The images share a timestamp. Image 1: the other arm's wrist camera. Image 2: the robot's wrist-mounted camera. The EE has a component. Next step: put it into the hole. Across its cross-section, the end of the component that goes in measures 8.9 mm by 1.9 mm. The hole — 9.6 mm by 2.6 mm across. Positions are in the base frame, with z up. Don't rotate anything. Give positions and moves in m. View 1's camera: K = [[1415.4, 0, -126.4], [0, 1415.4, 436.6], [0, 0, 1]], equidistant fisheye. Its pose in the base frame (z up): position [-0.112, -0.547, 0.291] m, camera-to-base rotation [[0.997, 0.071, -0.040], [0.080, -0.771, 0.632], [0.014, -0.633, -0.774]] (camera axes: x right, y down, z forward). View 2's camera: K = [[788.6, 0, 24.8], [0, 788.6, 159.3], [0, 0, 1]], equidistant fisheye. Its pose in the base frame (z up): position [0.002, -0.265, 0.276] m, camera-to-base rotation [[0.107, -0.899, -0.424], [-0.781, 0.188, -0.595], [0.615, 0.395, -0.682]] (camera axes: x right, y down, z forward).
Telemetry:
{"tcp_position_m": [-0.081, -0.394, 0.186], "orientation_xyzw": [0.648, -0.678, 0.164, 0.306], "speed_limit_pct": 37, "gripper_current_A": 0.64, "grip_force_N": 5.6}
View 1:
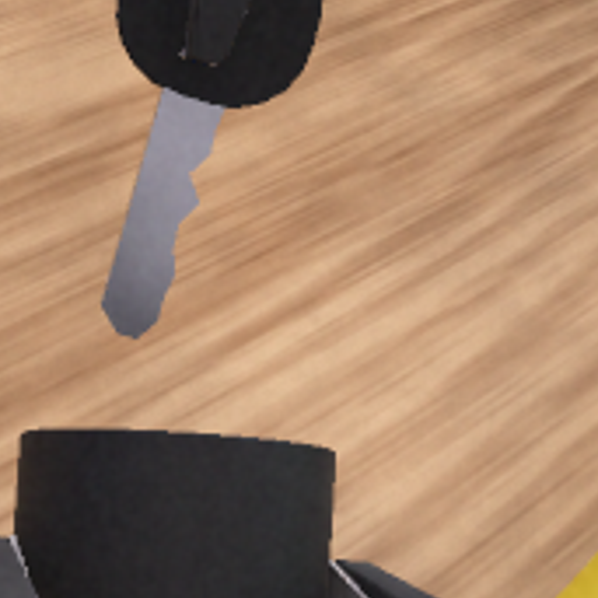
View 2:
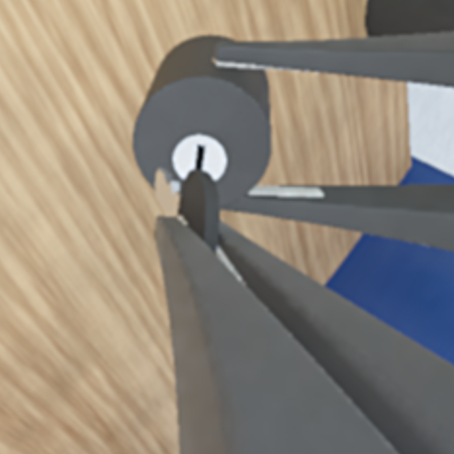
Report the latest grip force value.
5.6 N
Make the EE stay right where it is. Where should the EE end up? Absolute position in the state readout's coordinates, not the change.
[-0.081, -0.394, 0.186]
